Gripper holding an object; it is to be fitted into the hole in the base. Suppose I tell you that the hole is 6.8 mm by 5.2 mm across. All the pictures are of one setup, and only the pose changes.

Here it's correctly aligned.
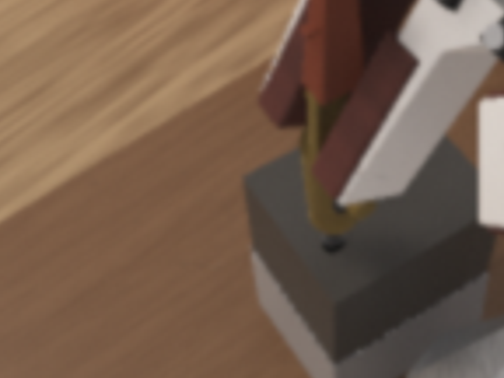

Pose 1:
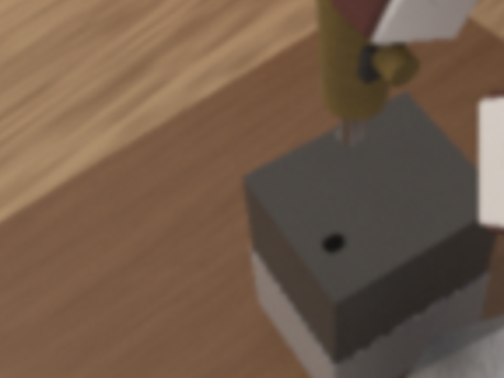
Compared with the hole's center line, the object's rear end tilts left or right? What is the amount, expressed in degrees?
Right, 1°
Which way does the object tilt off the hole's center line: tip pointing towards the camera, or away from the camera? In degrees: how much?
Towards, 1°
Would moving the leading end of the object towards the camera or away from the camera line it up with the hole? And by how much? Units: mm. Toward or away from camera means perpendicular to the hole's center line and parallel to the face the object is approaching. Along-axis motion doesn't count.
Away, 11 mm

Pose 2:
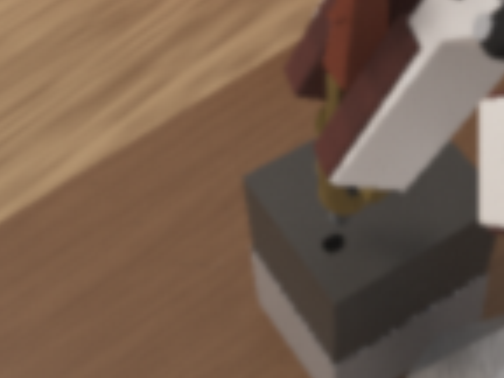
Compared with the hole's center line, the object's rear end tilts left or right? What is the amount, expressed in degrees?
Right, 2°
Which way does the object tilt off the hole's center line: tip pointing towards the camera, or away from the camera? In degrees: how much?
Away, 3°
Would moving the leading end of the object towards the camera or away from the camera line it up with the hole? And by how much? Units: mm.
Towards, 4 mm
